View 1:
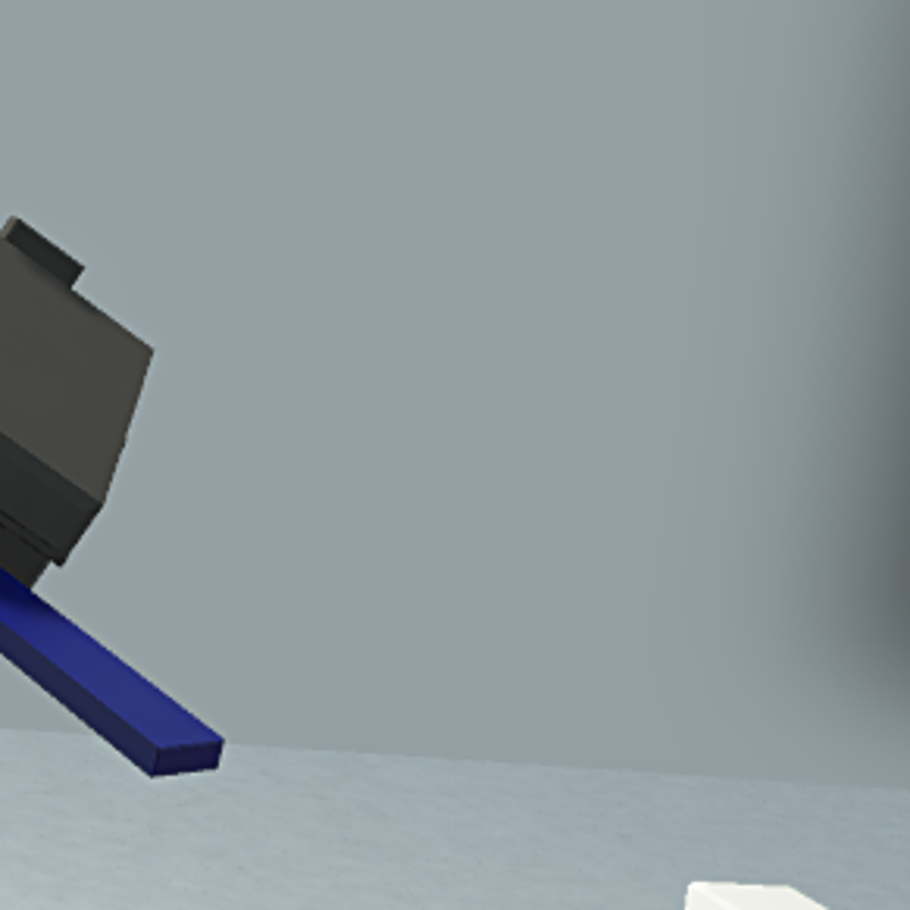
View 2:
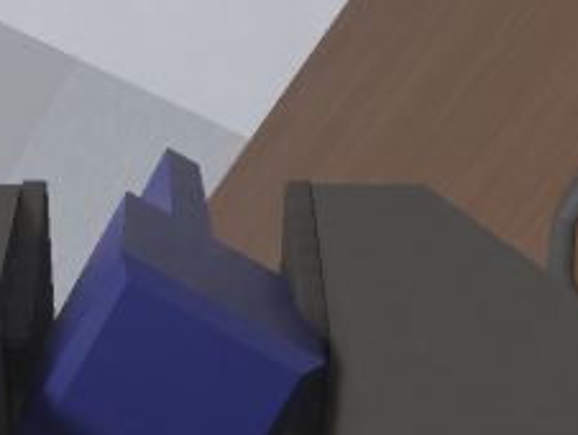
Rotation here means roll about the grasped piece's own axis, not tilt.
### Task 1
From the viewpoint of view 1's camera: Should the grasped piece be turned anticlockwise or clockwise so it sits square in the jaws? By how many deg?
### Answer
29° clockwise

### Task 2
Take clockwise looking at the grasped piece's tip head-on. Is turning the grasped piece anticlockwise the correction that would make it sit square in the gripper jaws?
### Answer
no

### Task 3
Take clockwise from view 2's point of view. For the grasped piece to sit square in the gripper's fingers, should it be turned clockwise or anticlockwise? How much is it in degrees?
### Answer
29° anticlockwise

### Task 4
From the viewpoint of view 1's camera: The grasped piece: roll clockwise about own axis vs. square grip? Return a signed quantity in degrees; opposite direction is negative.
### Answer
-29
